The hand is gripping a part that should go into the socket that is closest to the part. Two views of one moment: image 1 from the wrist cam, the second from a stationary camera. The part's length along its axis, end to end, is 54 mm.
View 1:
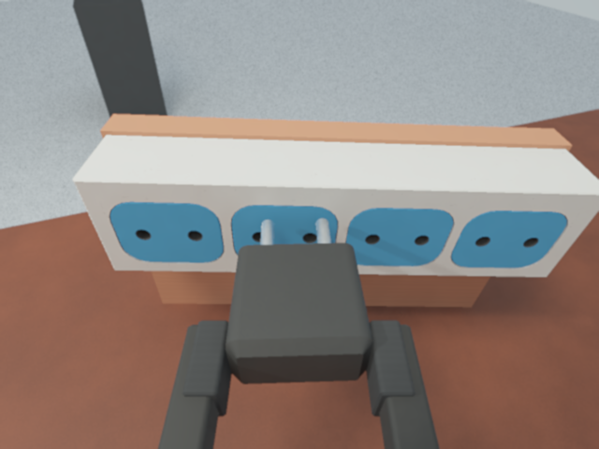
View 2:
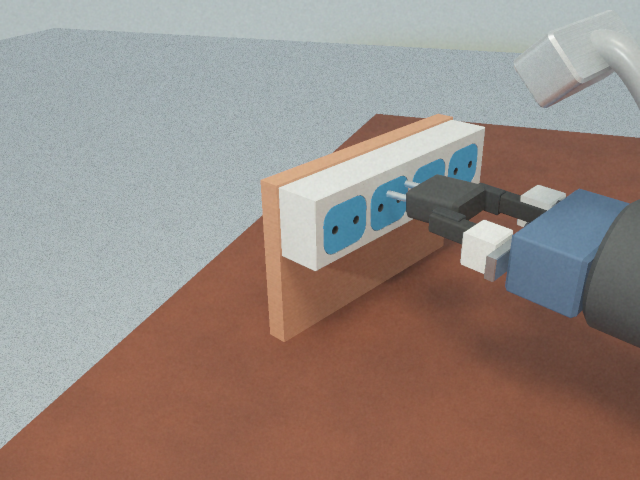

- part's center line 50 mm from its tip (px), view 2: [465, 206]
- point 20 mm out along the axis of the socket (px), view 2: [415, 211]
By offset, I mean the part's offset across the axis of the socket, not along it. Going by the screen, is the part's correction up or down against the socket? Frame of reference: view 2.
The correction is down on the screen.
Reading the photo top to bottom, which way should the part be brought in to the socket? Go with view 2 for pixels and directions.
Toward the bottom
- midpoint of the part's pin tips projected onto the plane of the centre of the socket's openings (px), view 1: [295, 218]
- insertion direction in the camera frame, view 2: [-0.72, -0.30, 0.62]
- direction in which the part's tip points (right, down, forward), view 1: [-0.03, -0.65, 0.76]
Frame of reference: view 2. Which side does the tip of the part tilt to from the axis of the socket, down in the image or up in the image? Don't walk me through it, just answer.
down
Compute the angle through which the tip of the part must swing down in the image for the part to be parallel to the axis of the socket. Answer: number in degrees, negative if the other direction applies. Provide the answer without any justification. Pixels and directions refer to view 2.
-2
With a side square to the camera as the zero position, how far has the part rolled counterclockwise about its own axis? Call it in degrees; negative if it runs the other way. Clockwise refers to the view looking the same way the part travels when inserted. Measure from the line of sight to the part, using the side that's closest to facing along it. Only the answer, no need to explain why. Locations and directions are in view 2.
+28
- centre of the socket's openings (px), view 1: [284, 237]
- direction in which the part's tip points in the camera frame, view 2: [-0.73, -0.26, 0.63]
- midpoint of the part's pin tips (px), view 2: [396, 188]
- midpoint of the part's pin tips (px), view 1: [295, 222]
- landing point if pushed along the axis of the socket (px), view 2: [393, 187]
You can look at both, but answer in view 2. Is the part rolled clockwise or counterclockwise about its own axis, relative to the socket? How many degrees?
counterclockwise, 2 degrees
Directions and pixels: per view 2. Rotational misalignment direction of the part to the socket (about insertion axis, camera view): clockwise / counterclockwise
counterclockwise
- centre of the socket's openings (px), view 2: [390, 203]
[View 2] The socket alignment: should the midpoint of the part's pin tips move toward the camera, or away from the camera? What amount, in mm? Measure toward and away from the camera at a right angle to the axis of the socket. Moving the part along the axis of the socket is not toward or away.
away, 1.5 mm
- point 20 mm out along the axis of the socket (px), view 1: [283, 279]
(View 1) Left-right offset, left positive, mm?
-3.8 mm
